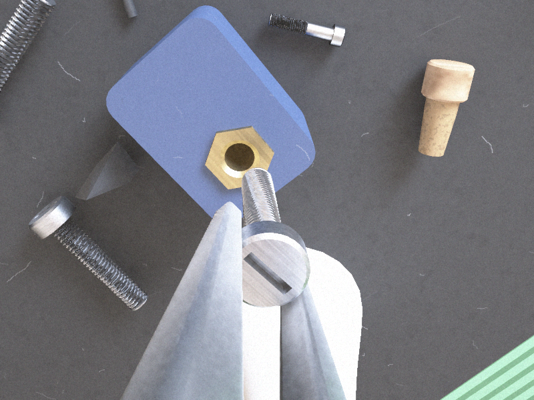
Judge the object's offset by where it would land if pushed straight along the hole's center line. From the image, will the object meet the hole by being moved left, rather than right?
Yes

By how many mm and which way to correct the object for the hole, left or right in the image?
6.8 mm left

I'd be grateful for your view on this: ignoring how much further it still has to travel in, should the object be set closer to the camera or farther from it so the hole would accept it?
closer

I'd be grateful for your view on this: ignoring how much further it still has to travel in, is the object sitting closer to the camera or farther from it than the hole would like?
farther

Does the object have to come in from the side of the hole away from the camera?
Yes

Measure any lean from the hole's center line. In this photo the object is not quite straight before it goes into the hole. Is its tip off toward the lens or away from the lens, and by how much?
Away from the lens, 2°
